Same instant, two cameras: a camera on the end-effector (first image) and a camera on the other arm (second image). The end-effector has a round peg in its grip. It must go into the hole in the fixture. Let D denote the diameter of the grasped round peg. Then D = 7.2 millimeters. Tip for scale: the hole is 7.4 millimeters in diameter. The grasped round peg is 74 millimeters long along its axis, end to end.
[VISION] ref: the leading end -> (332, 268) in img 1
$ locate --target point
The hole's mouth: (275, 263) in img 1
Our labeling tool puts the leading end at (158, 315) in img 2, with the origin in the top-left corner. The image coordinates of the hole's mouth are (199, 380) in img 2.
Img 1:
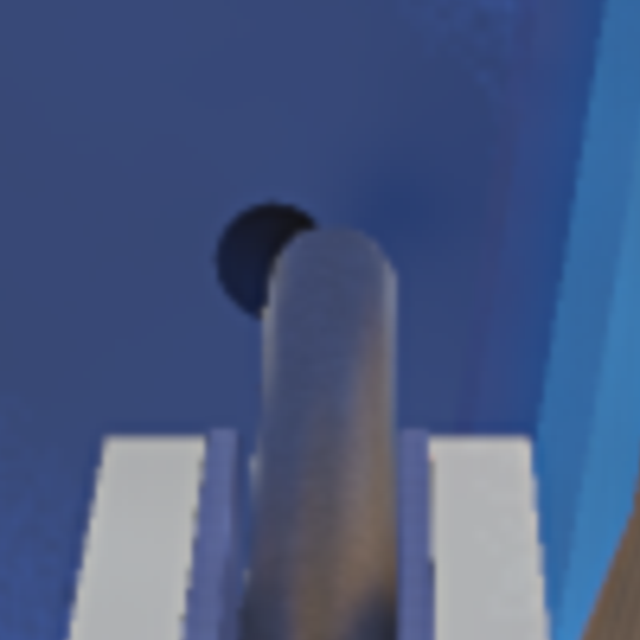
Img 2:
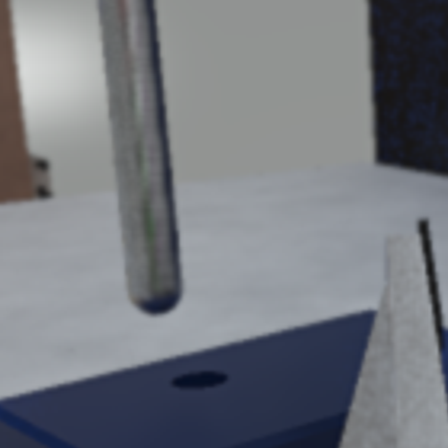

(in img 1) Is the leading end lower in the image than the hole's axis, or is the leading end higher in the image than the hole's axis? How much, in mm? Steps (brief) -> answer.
Leading end at (332, 268), hole at (275, 263)
Gap along the axis ≈ 8.2 mm
Pushed straight in, it lands at (359, 238)
Its miss has a component of 27.8 px toward the top of the picture
Scale that way ≈ 16.28 px/mm
Offset = 27.8 / 16.28 = 1.7 mm
Answer: 1.7 mm higher
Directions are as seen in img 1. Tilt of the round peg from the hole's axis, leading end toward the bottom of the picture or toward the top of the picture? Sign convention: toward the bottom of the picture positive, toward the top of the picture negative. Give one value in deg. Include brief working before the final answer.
Leading end at (332, 268)
30 mm back along its center line: (325, 470)
If it were straight, that would be at (216, 399)
The difference has a component of 70.3 px toward the bottom of the picture
At about 19.25 px/mm, that's 70.3 / 19.25 = 3.7 mm
Its tail end leans asin(3.7 / 30) = 7° that way, so its leading end points toward the top of the picture
Answer: -7
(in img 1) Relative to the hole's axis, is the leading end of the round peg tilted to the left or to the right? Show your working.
Leading end at (332, 268)
30 mm back along its center line: (325, 470)
If it were straight, that would be at (216, 399)
The difference has a component of 104.6 px to the right
At about 19.53 px/mm, that's 104.6 / 19.53 = 5.4 mm
Its tail end leans asin(5.4 / 30) = 10° that way, so its leading end points to the left
Answer: left
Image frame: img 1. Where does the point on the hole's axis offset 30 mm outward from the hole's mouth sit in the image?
(156, 386)
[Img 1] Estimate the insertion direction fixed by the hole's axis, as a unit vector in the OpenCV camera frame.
[0.18, -0.32, 0.93]
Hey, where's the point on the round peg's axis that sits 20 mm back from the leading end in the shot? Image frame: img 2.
(142, 159)
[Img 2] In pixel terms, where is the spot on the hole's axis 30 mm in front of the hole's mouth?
(179, 144)
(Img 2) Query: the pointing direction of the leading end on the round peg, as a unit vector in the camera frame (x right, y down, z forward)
[0.10, 0.99, 0.04]
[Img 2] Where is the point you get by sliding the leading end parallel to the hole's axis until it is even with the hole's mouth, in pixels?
(164, 376)
